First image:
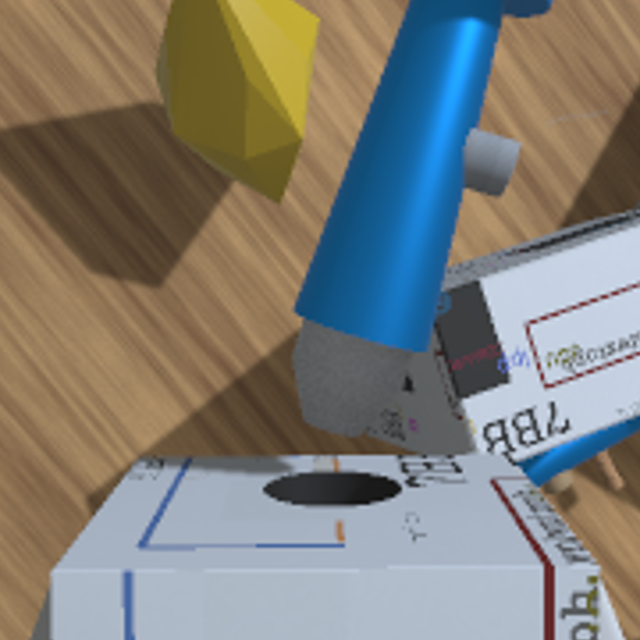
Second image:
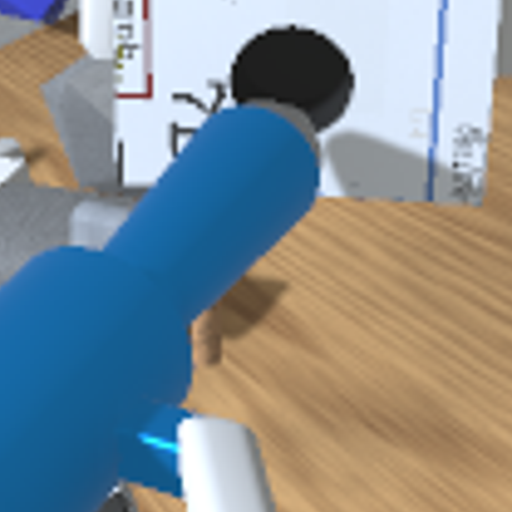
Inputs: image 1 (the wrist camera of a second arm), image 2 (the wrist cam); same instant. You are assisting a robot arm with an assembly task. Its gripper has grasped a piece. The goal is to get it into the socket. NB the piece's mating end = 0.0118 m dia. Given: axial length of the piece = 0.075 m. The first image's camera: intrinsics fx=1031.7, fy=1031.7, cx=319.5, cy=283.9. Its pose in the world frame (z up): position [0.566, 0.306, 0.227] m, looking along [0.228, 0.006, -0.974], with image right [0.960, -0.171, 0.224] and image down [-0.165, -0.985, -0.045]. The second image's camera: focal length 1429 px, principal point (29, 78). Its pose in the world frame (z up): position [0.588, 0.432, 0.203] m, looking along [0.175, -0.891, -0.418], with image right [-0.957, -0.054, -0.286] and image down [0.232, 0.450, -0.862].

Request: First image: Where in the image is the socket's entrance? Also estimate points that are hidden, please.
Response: (332, 487)

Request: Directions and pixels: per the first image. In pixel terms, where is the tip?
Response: (331, 426)

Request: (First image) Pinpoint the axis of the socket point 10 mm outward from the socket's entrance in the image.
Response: (331, 389)

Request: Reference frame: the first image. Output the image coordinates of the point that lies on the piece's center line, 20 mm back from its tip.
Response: (386, 241)

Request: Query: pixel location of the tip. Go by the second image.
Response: (288, 130)

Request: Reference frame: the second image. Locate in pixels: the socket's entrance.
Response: (291, 83)

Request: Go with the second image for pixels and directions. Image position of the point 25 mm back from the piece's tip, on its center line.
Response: (198, 229)

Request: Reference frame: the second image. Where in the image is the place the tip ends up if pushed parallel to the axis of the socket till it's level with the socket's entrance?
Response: (290, 110)

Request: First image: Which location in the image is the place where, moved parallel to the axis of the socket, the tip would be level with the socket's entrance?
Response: (331, 479)

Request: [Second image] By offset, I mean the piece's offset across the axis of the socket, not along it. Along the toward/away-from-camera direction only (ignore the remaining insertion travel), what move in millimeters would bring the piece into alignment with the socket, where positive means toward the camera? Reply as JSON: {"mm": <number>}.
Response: {"mm": 3}

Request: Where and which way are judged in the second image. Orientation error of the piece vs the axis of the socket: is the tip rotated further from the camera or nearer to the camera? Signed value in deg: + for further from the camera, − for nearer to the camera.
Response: -1

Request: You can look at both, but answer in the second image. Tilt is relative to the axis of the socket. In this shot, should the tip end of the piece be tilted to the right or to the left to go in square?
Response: It should be tilted to the left.

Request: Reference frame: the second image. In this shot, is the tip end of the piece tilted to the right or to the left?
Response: It's tilted to the right.

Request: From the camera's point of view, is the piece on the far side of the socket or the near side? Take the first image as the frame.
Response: The far side

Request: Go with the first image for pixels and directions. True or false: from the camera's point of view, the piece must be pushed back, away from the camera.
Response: False
